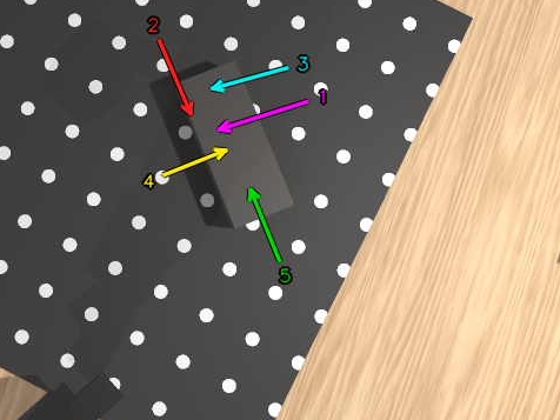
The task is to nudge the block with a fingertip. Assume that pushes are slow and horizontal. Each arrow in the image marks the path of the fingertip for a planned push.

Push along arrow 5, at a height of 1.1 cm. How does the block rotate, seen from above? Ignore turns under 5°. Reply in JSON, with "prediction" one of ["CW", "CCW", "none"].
{"prediction": "none"}
